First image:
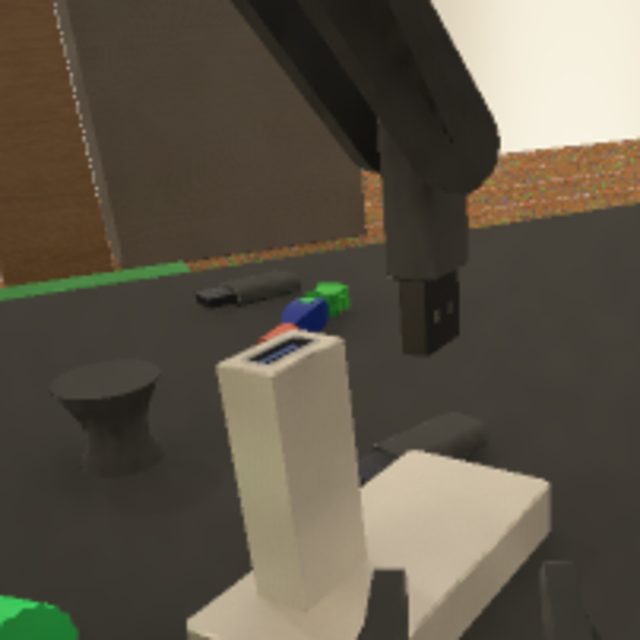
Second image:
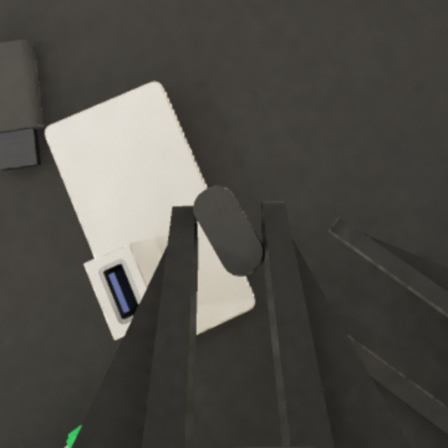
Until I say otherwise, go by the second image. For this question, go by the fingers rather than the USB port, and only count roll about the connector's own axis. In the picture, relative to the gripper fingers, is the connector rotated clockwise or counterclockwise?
It's rotated counterclockwise.

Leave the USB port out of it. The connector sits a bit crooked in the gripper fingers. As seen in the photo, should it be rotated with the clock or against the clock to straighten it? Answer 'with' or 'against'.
with

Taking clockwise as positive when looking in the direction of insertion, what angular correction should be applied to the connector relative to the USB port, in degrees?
6°

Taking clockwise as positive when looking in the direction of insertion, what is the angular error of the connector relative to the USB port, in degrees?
-6°

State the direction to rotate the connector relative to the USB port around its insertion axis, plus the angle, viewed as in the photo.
clockwise, 6°

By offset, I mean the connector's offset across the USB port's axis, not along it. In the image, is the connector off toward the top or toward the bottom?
Top

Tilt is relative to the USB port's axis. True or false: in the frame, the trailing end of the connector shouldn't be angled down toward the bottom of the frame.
False

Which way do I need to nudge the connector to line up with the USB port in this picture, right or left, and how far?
Left, 26 mm

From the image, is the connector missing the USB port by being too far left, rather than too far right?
No

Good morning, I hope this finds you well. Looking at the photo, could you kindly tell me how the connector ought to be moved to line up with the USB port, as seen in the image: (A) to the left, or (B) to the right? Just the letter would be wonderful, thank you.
A
